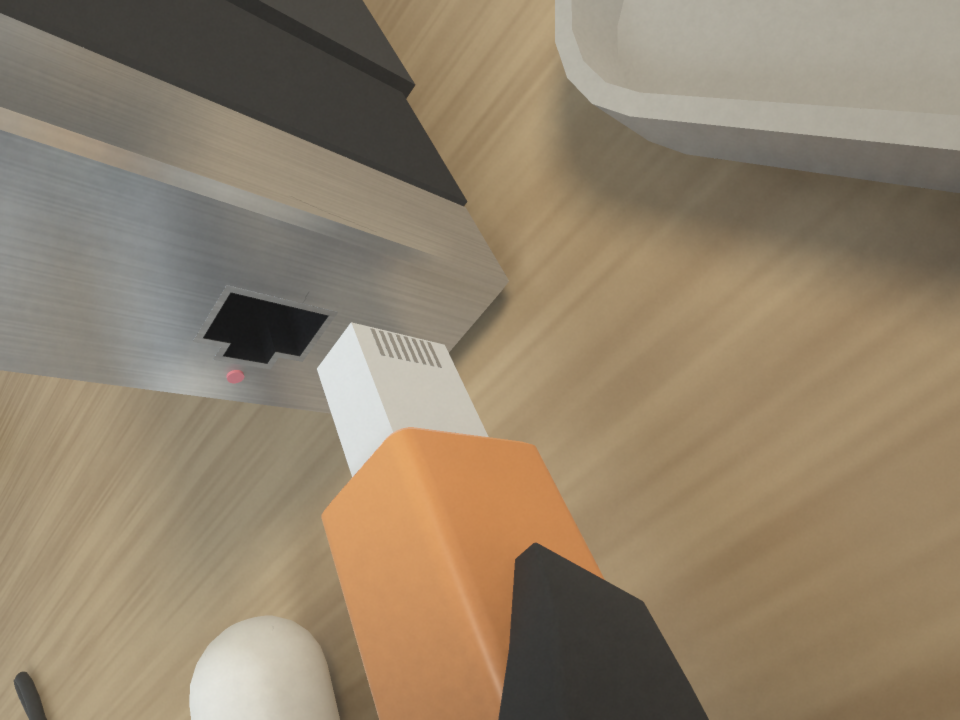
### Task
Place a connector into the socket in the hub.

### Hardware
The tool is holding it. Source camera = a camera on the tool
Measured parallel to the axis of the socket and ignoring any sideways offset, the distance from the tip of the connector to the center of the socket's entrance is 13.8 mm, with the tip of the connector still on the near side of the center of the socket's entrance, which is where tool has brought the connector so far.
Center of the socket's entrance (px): [267, 326]
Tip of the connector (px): [382, 354]
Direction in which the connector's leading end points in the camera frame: [-0.37, -0.73, 0.57]
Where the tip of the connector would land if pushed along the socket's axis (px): [345, 264]

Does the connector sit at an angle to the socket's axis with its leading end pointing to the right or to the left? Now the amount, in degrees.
0°

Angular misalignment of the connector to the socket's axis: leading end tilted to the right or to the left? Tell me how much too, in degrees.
0°

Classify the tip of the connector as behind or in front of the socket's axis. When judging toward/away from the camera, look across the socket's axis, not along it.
In front

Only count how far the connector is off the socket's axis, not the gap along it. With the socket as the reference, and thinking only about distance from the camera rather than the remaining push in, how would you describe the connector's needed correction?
Further from the camera

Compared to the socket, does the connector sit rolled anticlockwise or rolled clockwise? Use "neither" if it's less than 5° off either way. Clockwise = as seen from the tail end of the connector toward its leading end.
neither
